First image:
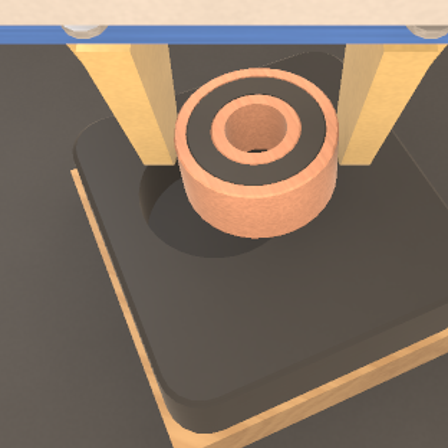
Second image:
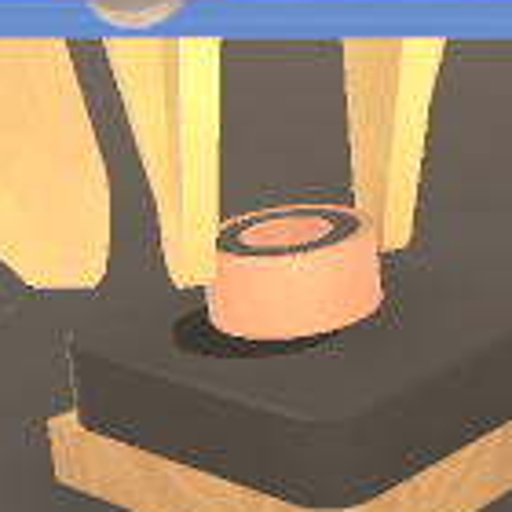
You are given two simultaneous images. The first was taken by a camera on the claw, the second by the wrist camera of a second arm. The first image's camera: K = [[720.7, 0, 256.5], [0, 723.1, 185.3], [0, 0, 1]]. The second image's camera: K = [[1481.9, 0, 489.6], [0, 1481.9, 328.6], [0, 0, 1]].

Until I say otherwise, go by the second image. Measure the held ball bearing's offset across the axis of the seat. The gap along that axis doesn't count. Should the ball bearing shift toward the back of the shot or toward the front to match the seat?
Toward the front
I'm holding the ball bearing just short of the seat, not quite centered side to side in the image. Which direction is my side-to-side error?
Rightward.
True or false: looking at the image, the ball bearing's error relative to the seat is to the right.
True
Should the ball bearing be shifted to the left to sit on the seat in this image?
Yes
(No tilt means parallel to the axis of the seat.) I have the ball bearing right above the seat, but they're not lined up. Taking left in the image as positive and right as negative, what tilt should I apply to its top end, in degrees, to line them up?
-3°
